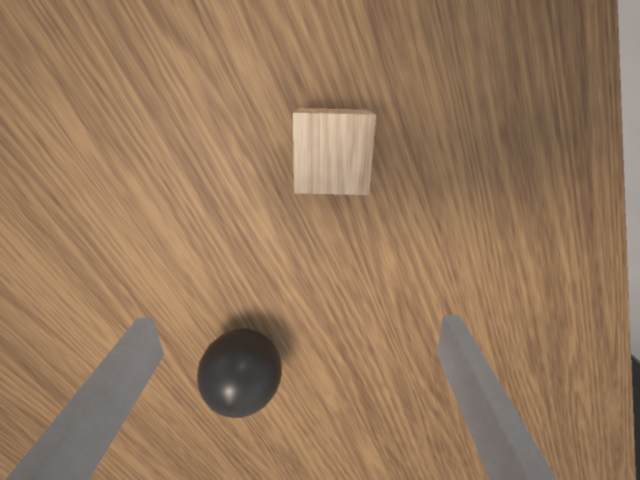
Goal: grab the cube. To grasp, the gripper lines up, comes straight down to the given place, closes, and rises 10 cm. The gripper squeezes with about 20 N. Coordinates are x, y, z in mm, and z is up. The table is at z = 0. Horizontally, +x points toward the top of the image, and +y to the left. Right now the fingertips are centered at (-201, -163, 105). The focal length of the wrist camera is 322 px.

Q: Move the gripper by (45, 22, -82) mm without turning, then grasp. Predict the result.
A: A finger hits the cube on the way in.

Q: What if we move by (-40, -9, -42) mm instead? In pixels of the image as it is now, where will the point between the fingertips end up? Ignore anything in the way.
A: (325, 337)
